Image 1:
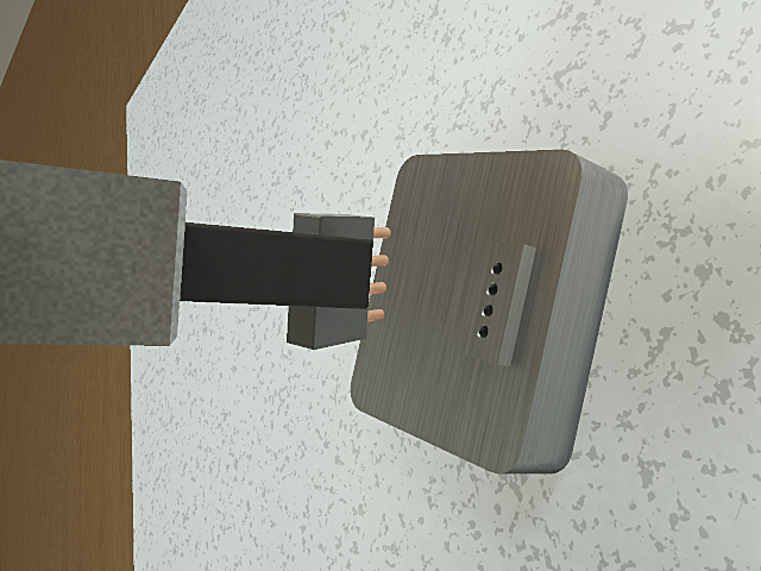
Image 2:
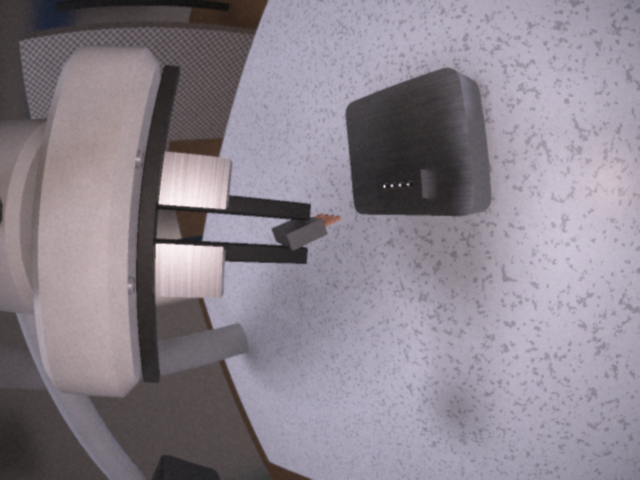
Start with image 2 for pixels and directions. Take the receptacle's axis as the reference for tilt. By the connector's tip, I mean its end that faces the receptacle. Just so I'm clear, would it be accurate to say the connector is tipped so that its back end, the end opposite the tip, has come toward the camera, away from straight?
No
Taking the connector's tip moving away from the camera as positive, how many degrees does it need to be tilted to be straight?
13°
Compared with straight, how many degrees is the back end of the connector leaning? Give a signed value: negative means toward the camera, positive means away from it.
+13°
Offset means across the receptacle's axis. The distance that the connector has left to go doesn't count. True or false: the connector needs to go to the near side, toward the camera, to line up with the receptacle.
True
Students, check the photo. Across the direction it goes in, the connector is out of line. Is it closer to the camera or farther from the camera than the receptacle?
Farther
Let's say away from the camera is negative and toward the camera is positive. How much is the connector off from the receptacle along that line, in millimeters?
-1 mm
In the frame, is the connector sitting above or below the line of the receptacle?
Below
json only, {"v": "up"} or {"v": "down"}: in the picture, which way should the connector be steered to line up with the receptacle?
{"v": "up"}
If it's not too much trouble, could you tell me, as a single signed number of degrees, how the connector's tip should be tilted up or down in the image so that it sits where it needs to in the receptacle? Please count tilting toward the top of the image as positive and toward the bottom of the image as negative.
-16°
